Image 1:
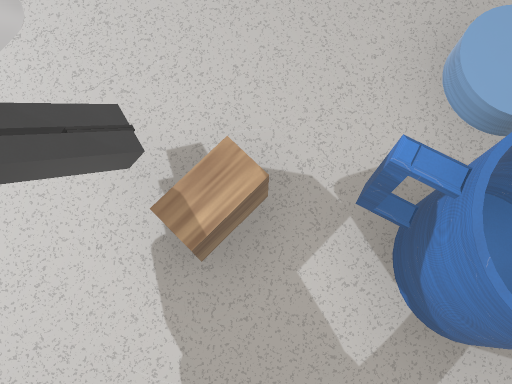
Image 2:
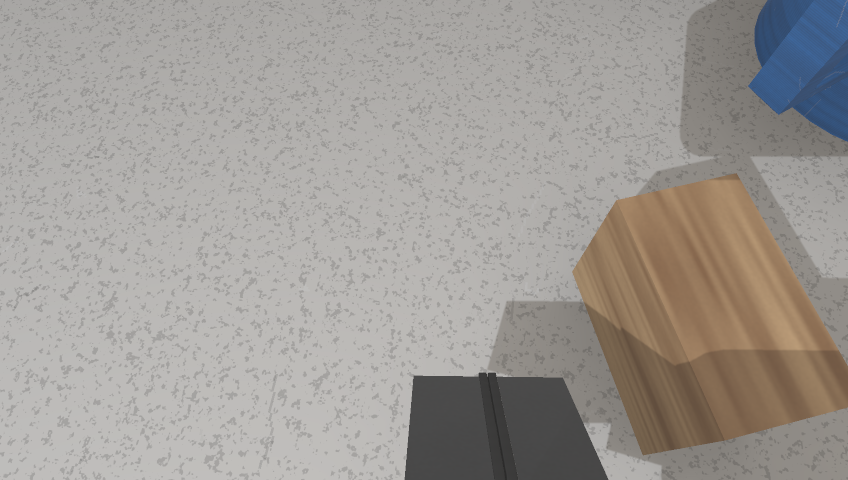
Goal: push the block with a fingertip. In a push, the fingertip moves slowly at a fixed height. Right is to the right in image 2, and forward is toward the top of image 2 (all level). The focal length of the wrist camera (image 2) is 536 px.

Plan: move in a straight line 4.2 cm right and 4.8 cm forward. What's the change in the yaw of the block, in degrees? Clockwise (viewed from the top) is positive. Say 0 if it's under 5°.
28

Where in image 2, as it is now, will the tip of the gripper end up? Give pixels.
(654, 193)

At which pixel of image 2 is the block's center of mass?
(687, 322)
